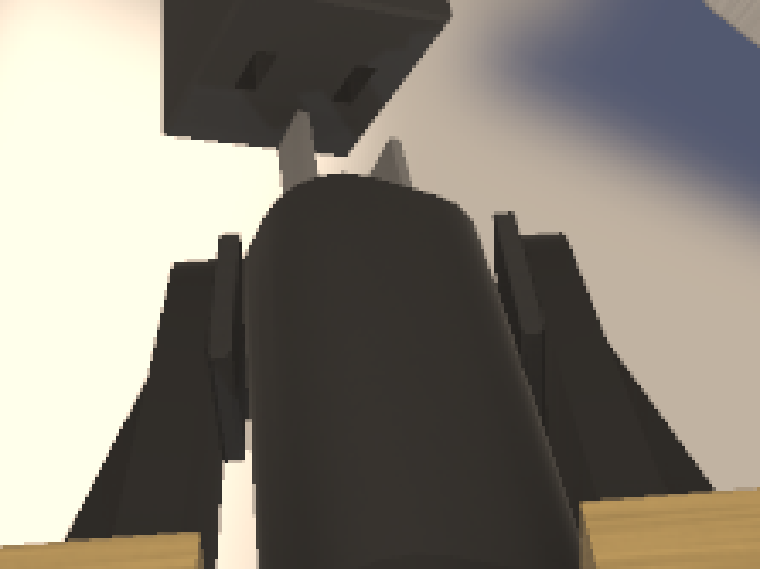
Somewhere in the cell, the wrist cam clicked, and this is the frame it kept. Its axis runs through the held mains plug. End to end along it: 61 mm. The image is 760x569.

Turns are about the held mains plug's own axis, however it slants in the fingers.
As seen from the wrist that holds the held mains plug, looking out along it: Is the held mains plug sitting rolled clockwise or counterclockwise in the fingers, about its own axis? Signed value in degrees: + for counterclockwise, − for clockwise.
-28
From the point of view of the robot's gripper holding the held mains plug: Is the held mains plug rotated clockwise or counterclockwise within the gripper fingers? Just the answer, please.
clockwise
